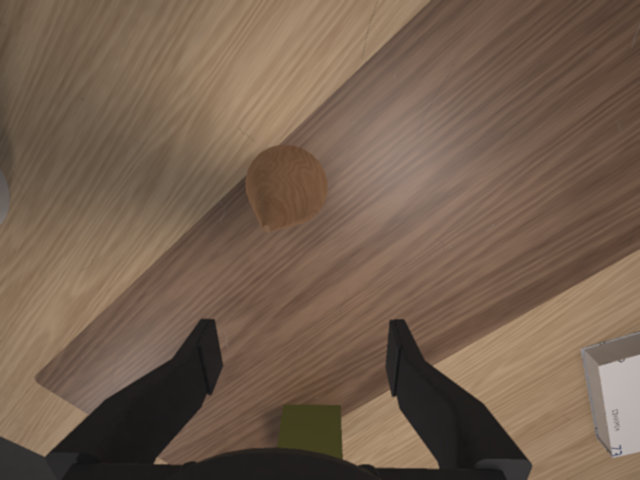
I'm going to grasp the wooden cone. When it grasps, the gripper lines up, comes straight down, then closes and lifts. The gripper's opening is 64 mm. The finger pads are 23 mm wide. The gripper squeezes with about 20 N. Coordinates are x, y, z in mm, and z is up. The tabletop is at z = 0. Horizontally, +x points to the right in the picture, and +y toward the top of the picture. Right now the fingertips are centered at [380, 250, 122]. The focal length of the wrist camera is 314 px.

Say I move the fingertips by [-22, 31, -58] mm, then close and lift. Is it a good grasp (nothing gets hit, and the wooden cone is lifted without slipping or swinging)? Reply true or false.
true

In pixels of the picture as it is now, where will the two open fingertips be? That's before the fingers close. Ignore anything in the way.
[205, 215] and [329, 214]

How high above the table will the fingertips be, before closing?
64 mm

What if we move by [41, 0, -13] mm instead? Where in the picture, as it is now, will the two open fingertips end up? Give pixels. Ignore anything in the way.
[325, 322] and [480, 323]

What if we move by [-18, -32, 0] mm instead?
[187, 400] and [337, 401]

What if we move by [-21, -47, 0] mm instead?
[186, 424] and [330, 426]

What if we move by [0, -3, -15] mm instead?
[231, 324] and [380, 324]
